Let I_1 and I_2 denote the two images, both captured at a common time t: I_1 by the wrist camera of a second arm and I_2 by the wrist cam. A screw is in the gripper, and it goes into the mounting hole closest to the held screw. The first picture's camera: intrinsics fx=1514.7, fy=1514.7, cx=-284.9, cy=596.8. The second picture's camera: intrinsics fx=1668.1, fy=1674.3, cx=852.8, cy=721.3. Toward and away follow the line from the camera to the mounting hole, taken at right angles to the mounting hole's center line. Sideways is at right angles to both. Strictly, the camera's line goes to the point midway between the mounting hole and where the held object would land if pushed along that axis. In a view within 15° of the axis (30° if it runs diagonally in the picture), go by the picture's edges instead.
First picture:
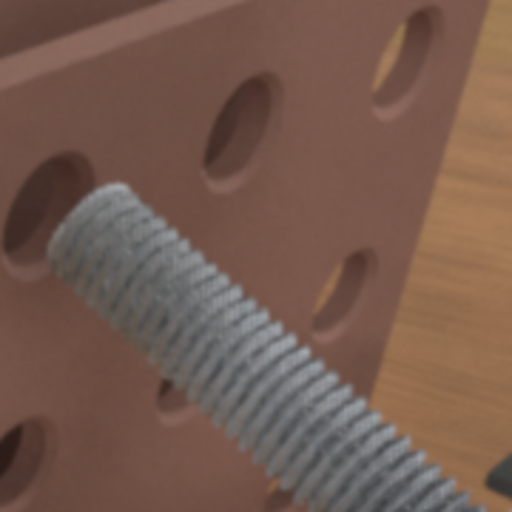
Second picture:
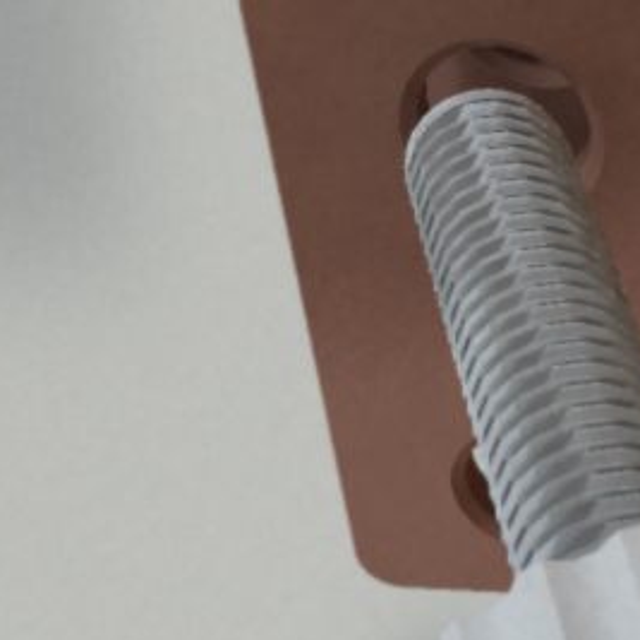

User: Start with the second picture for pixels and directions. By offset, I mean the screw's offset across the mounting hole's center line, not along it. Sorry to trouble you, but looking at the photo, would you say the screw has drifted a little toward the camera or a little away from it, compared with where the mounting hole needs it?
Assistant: toward
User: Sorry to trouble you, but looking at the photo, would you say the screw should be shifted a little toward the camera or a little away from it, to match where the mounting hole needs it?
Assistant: away
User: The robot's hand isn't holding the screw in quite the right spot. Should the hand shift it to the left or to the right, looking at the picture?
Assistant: It should shift it to the right.
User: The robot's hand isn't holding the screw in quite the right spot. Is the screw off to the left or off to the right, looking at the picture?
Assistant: It's off to the left.
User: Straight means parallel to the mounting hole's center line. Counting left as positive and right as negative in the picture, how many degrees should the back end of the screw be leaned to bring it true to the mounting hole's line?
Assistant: 17.5°
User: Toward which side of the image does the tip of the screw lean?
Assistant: Left
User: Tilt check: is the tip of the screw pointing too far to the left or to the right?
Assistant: left
